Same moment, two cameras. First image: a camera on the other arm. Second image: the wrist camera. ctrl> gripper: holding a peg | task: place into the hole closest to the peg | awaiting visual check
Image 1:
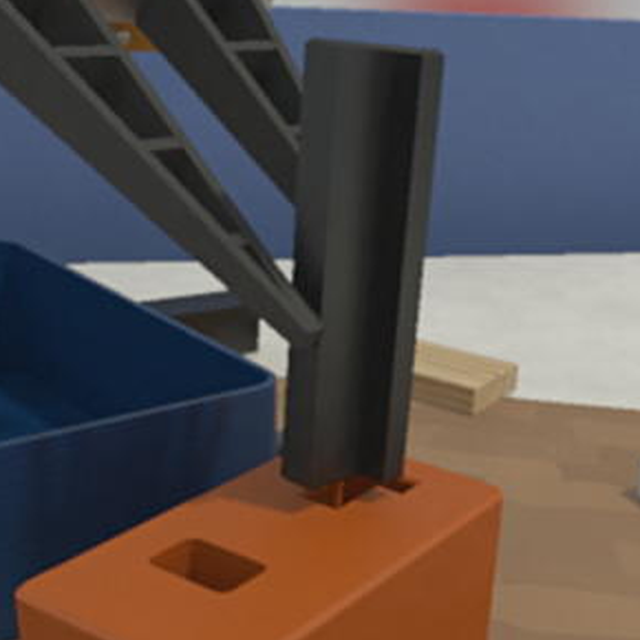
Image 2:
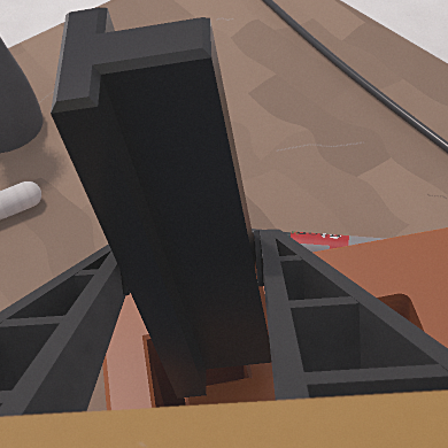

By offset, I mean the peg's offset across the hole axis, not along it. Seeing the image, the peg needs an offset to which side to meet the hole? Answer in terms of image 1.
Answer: The right

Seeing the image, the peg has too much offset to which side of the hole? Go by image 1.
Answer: The left

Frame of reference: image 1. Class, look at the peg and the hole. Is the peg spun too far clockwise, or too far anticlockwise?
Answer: clockwise

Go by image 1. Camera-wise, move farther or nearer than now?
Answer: Farther

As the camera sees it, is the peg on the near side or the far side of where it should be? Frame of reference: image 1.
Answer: the near side

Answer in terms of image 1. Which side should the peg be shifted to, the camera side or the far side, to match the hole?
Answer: The far side, 6.6 mm.

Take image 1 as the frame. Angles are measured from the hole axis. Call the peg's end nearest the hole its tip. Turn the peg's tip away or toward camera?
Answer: away

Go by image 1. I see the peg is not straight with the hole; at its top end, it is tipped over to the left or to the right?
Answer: It is tipped to the right.

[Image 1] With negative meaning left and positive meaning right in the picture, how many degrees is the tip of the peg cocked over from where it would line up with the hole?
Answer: -2.0°

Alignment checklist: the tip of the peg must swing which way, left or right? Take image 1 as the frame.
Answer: right
